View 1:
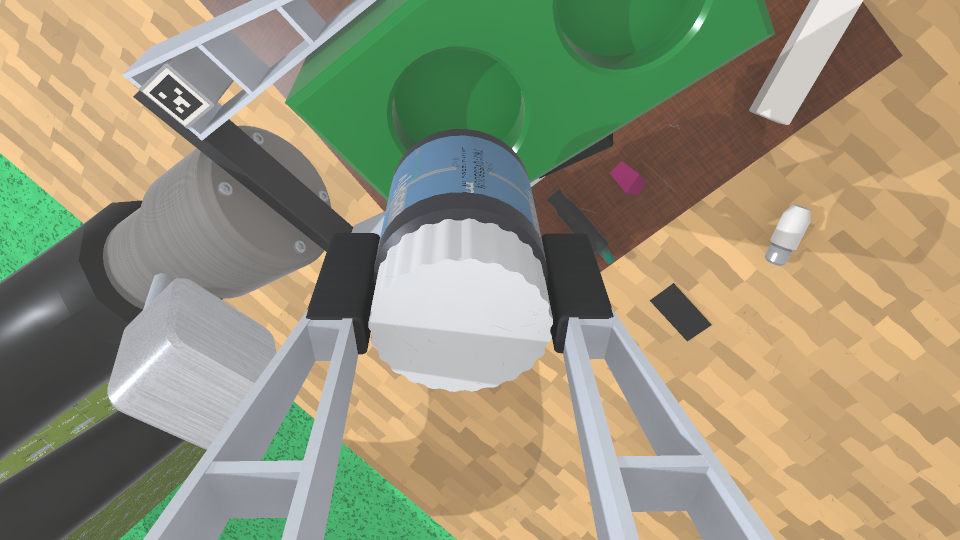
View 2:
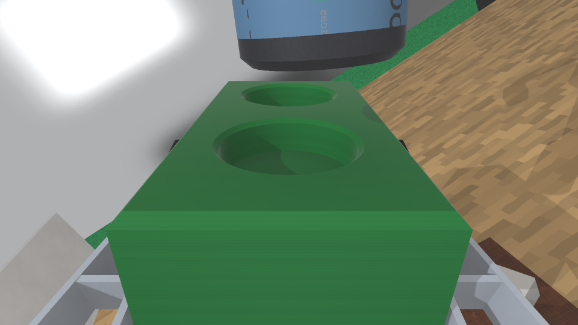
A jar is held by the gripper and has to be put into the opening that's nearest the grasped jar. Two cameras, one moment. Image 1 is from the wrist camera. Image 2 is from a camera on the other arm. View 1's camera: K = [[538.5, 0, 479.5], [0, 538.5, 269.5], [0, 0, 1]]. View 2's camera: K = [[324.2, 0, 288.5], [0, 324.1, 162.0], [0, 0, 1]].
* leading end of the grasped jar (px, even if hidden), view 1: (461, 190)
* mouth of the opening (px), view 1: (459, 118)
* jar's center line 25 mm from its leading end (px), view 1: (461, 247)
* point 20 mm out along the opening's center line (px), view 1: (461, 157)
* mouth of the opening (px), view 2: (288, 140)
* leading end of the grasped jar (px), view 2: (320, 59)
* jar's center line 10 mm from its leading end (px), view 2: (318, 9)
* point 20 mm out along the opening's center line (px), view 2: (288, 61)
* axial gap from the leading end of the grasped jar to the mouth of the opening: 21.2 mm
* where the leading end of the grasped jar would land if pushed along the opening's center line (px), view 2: (317, 148)
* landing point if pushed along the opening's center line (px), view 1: (459, 147)

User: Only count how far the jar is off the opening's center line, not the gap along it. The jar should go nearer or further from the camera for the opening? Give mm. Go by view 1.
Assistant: Nearer, 8.9 mm.

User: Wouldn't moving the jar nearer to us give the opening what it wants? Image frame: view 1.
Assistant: Yes

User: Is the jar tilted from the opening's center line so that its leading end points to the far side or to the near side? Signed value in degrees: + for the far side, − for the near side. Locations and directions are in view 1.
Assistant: 4.8

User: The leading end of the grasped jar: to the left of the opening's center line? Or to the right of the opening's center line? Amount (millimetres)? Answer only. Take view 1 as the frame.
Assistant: left, 0.4 mm

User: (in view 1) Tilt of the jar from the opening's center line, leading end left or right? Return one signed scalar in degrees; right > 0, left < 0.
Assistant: 1.3

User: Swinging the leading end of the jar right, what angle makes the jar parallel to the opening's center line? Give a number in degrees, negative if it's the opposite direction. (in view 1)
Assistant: -1.3

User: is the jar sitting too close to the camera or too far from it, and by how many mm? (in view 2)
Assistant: too close to the camera, 5.0 mm

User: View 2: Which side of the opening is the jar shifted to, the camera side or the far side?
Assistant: The camera side, 5.0 mm.
